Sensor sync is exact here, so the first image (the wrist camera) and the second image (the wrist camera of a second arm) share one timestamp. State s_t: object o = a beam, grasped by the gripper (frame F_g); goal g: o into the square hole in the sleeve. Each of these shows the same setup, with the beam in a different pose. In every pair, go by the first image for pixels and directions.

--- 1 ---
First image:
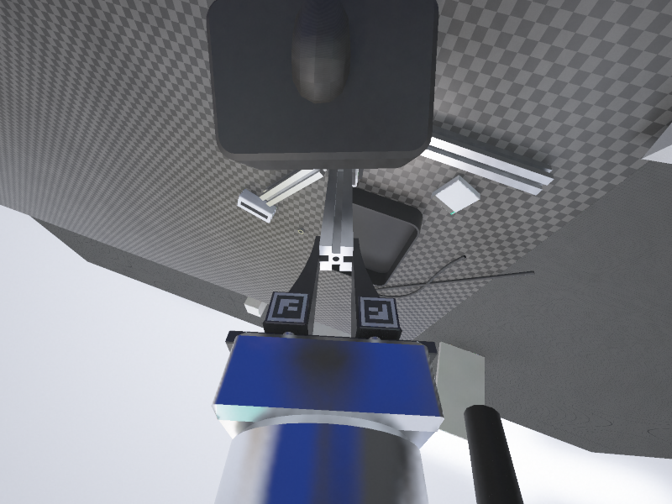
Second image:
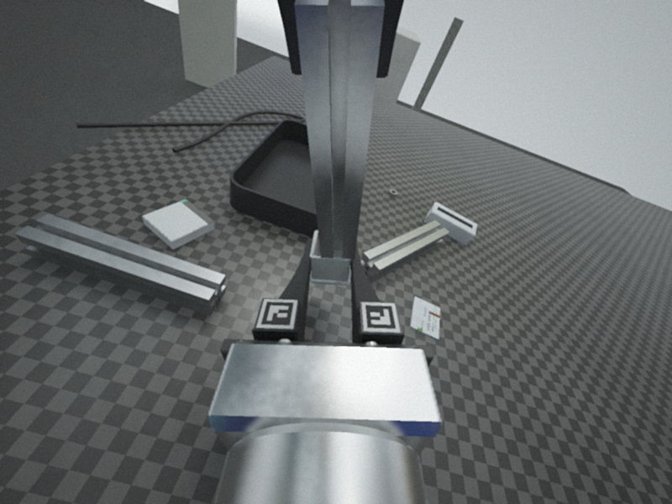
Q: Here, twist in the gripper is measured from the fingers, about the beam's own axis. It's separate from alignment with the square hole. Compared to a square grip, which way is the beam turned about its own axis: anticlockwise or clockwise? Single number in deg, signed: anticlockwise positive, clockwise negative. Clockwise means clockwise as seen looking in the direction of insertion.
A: 1
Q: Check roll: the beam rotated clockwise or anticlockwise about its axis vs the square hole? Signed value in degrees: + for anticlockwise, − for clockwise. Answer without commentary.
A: 1
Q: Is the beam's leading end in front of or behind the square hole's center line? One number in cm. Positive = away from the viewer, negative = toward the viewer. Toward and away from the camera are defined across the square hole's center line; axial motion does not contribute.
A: -0.22
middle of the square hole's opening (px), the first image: (345, 176)
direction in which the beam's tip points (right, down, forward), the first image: [0.04, -0.66, 0.75]
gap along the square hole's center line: 0.26 cm

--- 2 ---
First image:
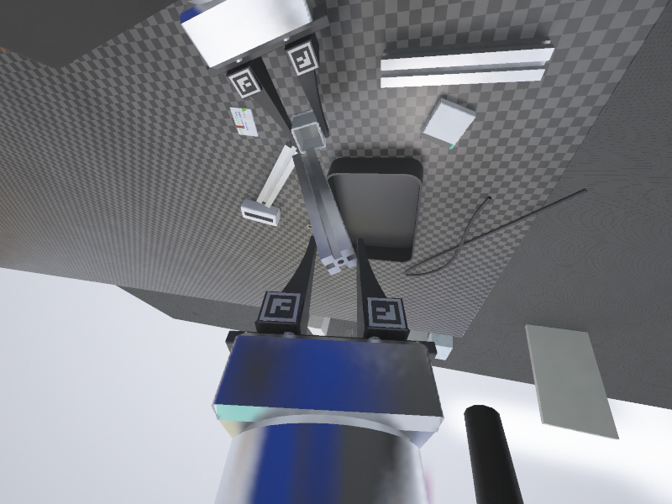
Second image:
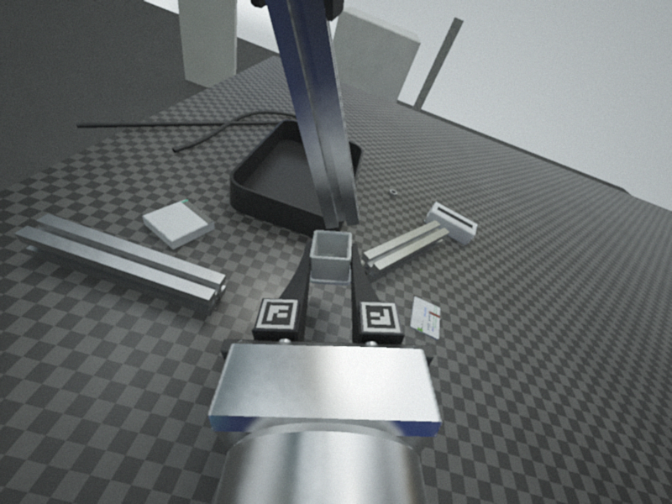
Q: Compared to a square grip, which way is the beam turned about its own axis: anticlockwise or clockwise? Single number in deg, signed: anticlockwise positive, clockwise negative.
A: 20
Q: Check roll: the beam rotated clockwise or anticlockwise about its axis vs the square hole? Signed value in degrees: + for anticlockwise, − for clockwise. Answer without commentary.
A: 2
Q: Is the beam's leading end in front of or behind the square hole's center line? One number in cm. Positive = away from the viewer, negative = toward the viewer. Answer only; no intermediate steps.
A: 1.37
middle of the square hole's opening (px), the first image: (308, 138)
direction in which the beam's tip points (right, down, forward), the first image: [-0.25, -0.75, 0.61]
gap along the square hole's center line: 1.21 cm
